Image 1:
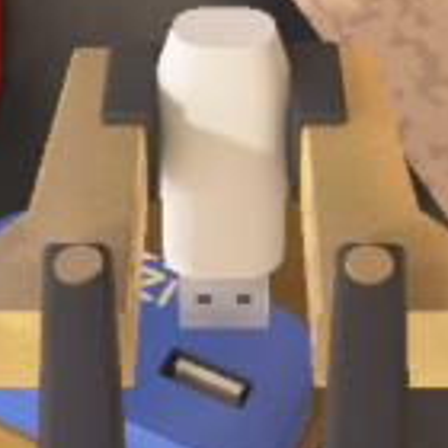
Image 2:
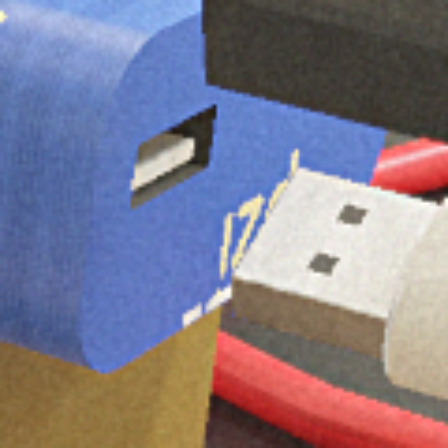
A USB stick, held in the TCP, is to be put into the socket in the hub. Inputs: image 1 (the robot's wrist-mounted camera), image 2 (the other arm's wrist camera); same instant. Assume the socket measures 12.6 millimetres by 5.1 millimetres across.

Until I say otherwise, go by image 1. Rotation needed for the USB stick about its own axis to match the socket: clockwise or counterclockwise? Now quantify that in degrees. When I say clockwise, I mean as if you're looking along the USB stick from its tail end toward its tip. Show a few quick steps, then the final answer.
Across its tip, its midline runs from [179, 315] to [268, 315]
Matched to the socket, that would run from [184, 300] to [264, 330]
So it's rolled about 25° counterclockwise
Answer: 25 degrees clockwise

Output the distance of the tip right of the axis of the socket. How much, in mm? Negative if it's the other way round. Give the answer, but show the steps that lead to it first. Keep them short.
Tip at [224, 315], socket at [206, 377]
Gap along the axis ≈ 7.9 mm
Pushed straight in, it lands at [220, 352]
Its miss has a component of 12.0 px right
Scale that way ≈ 7.31 px/mm
Offset = 12.0 / 7.31 = 1.6 mm
Answer: +1.6

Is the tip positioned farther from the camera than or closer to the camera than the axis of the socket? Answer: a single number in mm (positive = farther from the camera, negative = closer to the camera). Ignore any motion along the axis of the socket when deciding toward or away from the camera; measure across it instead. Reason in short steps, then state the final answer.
Image 1: tip at [224, 315], socket at [206, 377]
Image 2: tip at [264, 241], socket at [174, 156]
Let g be the gap along the axis, d the offset away from image 1's camera, and s the offset to the right in image 1
s ≈ 1.6 mm
In image 1 it looks 8.0 mm out along the axis: 0.59 g + 0.81 d - 0.01 s = 8.0
In image 2 it looks 7.9 mm out along the axis: 0.92 g + 0.27 d - 0.29 s = 7.9
Solving: g = 7.9 mm, d = 4.2 mm
Answer: +4.2

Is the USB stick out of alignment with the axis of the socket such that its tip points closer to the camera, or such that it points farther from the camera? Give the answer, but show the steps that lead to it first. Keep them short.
If it were straight, the USB stick would be seen about 39° from end-on
It's seen about 41° from end-on
Its tail end leans 41 - 39 = 2° farther from the camera, so its tip points closer to the camera
Answer: Closer
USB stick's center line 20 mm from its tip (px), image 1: [224, 205]
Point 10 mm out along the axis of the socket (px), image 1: [210, 329]
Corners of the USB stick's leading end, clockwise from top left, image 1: [179, 302], [268, 302], [269, 328], [178, 328]
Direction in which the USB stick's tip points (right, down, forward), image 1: [0.00, 0.86, 0.51]
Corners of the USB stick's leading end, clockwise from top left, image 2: [296, 165], [297, 210], [231, 318], [229, 274]
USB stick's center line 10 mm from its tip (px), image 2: [395, 277]
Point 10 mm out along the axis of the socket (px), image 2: [299, 190]
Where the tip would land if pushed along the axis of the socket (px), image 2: [167, 213]

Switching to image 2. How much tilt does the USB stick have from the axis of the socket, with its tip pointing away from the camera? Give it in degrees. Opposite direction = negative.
-4
